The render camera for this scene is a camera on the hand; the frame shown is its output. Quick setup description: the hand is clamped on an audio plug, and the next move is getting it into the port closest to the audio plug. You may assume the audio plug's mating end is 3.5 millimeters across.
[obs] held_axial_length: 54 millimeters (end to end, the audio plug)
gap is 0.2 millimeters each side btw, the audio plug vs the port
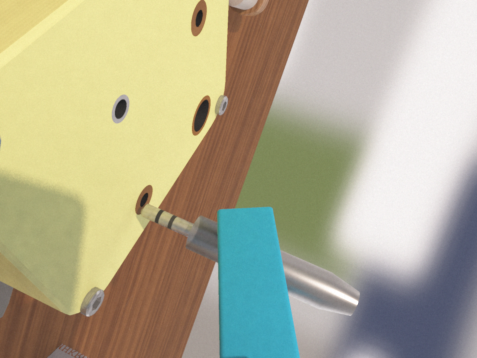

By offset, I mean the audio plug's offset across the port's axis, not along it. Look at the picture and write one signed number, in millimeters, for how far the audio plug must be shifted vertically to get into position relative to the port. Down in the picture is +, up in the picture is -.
-2.3 mm
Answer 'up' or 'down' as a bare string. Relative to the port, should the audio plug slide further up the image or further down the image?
up
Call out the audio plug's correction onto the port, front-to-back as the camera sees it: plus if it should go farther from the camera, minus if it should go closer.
+2.4 mm
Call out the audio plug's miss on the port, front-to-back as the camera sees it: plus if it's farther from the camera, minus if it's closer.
-2.4 mm
